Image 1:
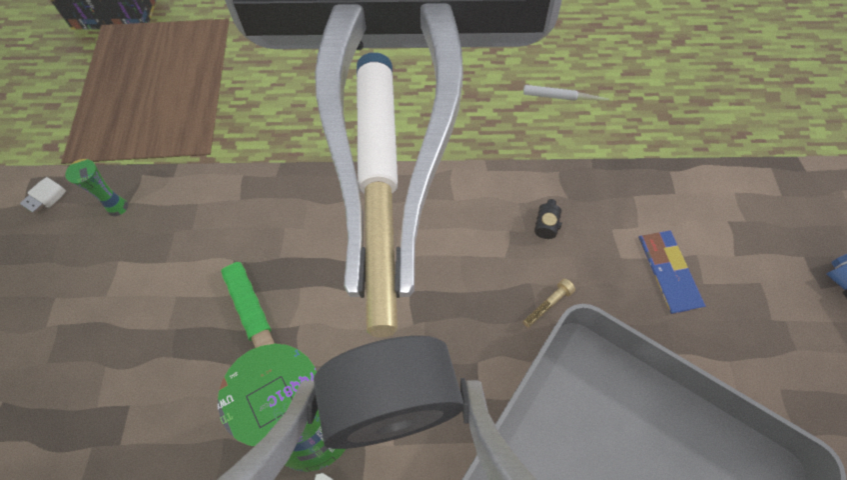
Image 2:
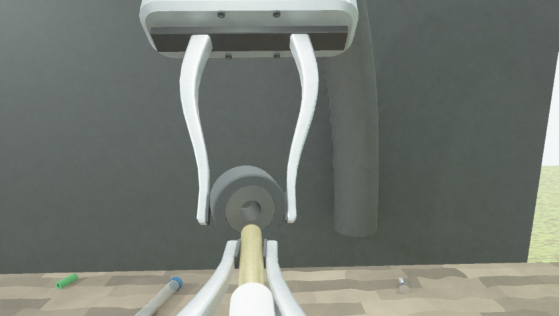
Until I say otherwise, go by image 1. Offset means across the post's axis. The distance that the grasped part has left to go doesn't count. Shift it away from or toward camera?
Away
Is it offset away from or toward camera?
Toward
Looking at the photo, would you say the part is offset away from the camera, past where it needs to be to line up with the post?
No
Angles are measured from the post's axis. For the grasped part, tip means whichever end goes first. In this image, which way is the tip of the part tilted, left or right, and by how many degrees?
Left, 11 degrees
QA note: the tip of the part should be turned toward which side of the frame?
Right
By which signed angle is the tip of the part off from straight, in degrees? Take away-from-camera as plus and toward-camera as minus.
+2°
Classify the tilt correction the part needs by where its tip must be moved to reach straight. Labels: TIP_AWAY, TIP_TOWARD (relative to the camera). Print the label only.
TIP_TOWARD
